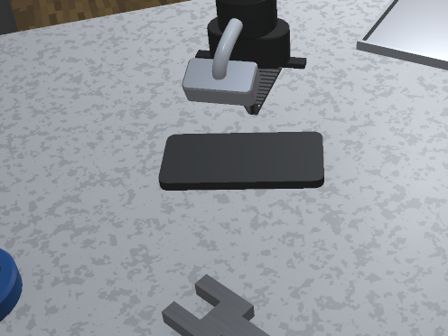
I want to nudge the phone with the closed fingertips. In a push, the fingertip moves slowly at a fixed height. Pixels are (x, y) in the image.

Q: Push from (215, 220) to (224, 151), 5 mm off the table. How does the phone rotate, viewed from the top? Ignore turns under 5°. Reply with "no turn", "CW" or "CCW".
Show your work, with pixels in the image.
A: In the image, it goes mostly up.
The center of mass is at (243, 160).
The push's line passes left of the center of mass.
Pushing up, left of the center of mass, turns it clockwise.
Answer: CW
